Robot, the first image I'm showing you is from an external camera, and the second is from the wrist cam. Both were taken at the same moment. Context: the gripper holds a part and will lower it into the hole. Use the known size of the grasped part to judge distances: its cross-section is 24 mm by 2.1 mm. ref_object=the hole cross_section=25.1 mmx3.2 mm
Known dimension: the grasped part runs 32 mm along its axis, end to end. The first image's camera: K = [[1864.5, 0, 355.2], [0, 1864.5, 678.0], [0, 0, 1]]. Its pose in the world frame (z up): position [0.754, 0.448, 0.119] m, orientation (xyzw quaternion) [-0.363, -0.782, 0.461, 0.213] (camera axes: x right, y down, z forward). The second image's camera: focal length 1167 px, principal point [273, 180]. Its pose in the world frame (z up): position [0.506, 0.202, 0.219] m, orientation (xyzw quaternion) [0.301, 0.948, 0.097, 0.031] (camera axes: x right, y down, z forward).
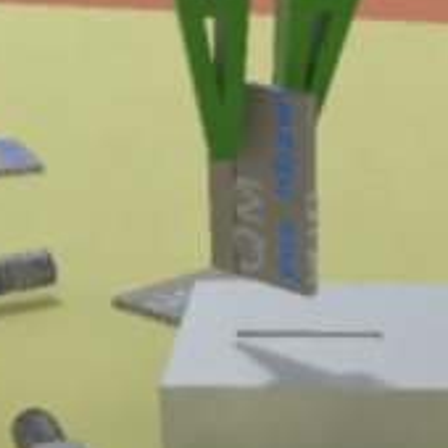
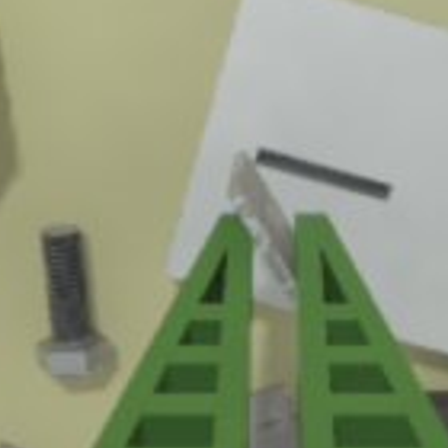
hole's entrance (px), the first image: [309, 334]
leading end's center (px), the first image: [263, 281]
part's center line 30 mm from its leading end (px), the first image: [258, 97]
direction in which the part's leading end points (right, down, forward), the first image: [0.00, 0.87, 0.49]
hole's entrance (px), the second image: [323, 174]
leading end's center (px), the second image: [275, 211]
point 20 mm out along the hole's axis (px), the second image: [328, 198]
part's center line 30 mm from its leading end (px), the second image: [275, 258]
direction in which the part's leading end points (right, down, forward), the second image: [0.00, -0.20, 0.98]
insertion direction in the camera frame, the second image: [0.00, -0.20, 0.98]
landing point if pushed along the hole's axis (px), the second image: [275, 197]
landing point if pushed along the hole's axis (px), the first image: [265, 346]

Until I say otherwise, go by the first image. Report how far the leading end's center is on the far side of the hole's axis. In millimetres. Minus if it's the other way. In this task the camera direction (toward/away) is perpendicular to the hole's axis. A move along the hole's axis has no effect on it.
-5.9

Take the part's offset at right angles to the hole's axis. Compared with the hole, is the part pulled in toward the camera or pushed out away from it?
Pulled in

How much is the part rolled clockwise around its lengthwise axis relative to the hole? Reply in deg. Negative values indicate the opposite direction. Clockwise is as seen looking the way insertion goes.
43.3

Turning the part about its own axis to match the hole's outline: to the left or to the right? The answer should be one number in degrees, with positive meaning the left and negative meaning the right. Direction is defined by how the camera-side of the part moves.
-43.3

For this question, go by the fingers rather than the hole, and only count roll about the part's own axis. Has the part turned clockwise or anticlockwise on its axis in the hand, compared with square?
anticlockwise

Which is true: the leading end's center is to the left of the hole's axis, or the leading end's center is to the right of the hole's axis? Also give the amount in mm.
left, 7.5 mm

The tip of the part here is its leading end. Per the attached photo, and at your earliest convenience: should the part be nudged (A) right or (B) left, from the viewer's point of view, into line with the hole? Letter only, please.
A

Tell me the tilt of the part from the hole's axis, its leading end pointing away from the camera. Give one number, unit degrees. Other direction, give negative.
0.0

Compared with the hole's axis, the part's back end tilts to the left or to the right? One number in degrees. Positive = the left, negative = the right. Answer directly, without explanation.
0.0

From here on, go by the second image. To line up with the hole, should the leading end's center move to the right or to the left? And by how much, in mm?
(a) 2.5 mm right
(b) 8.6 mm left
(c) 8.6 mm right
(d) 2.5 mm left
c

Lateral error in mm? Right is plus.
-8.6 mm
